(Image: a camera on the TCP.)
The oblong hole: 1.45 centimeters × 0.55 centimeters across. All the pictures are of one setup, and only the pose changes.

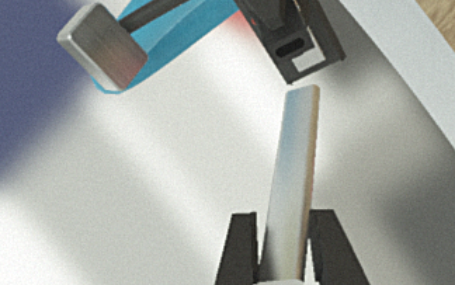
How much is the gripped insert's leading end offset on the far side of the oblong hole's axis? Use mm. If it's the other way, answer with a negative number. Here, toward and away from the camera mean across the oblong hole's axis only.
-4.4

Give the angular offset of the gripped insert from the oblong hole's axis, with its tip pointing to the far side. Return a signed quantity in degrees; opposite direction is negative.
-3

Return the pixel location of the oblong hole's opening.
(290, 47)

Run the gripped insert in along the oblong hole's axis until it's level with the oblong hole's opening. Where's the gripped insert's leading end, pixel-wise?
(286, 40)

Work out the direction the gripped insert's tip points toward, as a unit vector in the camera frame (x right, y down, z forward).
[0.15, -0.79, 0.60]

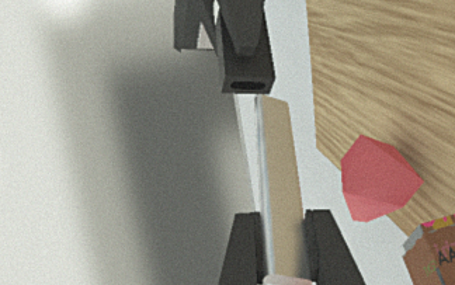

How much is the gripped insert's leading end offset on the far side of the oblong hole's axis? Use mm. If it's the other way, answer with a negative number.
-2.6

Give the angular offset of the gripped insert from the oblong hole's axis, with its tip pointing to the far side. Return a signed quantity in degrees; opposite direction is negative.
19

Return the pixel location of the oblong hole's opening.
(248, 85)

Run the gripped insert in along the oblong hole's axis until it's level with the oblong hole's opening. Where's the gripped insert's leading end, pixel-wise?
(267, 79)

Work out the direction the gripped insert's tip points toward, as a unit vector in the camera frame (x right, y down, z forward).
[-0.03, -0.73, 0.68]

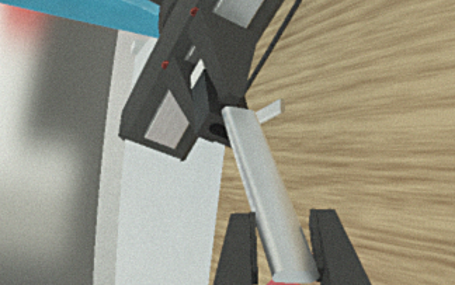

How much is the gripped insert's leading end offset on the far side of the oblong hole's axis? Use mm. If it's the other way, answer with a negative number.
-7.9

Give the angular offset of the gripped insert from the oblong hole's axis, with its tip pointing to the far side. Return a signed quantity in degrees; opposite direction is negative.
-3

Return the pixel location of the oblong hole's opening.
(225, 132)

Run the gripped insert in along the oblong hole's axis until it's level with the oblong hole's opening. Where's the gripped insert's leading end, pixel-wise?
(238, 112)

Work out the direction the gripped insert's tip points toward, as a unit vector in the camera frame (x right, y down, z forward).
[-0.21, -0.66, 0.72]

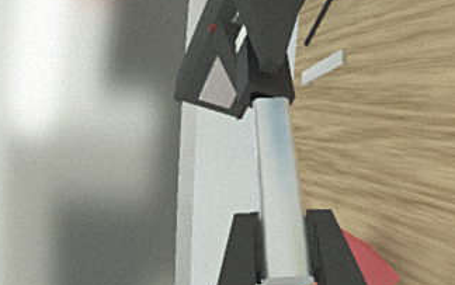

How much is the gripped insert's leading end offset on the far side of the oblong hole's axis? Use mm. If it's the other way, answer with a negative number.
-3.3

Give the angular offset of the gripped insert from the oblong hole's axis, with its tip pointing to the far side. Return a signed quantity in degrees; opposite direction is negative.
0

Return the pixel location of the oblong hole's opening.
(266, 100)

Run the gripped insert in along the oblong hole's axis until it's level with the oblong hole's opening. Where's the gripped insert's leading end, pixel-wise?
(269, 93)

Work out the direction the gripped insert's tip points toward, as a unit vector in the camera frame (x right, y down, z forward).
[-0.03, -0.73, 0.69]

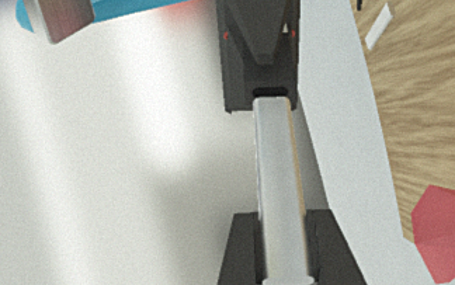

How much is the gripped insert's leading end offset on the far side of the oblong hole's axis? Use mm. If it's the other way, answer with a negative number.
0.0

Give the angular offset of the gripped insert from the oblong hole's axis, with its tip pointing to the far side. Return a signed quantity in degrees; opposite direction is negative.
0

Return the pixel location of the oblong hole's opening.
(270, 92)

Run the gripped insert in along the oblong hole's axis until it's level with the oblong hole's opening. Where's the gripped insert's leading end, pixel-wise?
(270, 92)

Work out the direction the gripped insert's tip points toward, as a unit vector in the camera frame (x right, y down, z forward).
[-0.03, -0.73, 0.68]
